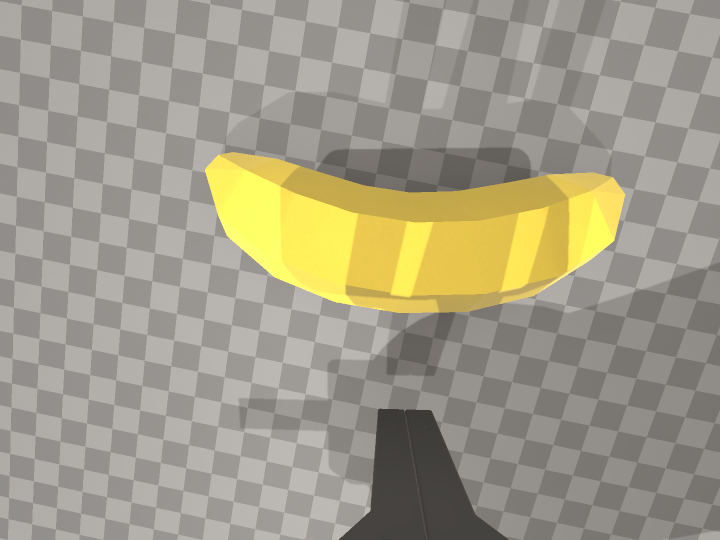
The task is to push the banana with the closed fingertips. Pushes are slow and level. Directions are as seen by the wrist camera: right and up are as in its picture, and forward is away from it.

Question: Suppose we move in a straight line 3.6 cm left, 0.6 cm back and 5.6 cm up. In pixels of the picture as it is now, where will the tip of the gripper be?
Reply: (279, 239)

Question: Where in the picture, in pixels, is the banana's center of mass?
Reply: (406, 236)

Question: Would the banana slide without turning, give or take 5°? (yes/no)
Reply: no
